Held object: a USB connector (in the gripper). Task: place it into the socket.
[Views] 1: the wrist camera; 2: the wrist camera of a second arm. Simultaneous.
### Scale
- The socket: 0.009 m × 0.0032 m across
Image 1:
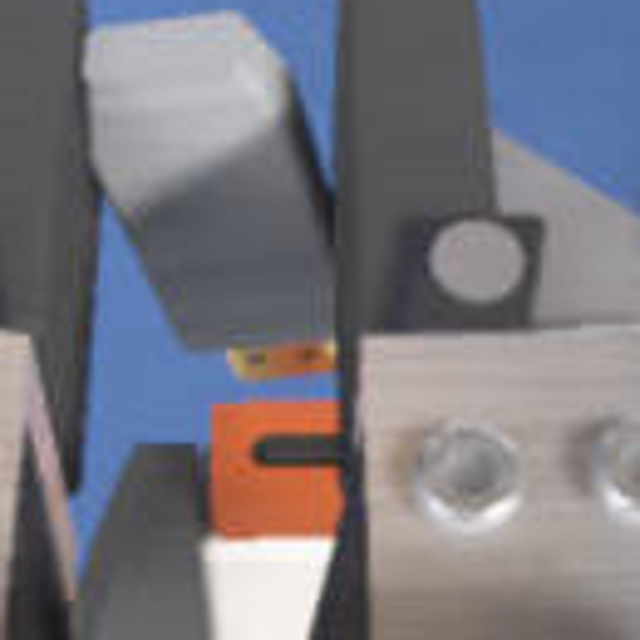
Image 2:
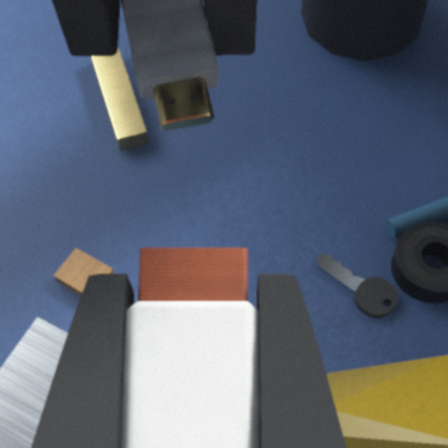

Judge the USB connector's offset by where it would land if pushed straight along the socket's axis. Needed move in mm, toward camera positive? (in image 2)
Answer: -3.1 mm

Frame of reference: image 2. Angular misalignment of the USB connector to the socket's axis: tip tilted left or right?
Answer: Right

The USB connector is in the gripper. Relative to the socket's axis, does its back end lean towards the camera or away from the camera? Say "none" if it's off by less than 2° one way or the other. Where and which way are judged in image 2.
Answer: none

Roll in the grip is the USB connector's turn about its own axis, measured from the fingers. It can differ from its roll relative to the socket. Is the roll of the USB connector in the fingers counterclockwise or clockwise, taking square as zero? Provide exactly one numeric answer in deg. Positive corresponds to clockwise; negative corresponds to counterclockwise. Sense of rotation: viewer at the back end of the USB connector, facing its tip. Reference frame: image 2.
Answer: 0

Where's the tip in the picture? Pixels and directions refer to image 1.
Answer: (291, 364)

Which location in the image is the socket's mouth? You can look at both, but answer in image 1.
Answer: (304, 451)

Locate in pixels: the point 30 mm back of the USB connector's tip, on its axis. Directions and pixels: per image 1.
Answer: (191, 120)

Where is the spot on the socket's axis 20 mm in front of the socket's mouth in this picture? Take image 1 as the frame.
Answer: (308, 332)

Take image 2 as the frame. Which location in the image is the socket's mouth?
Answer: (194, 260)

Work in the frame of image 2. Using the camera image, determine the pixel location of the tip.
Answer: (187, 123)

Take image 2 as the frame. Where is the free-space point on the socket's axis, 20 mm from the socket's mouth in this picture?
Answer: (196, 140)

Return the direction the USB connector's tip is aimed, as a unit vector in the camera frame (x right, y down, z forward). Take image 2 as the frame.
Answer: [0.20, 0.94, -0.29]

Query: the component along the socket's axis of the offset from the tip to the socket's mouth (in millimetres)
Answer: 20.9 mm

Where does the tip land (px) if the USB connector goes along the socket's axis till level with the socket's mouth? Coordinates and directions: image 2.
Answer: (185, 251)

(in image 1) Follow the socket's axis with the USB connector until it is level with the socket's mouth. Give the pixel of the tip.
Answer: (289, 485)

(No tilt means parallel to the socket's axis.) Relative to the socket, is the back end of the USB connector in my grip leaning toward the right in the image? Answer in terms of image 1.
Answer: No

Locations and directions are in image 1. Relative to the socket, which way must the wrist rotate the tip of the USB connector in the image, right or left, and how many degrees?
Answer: Left, 12 degrees
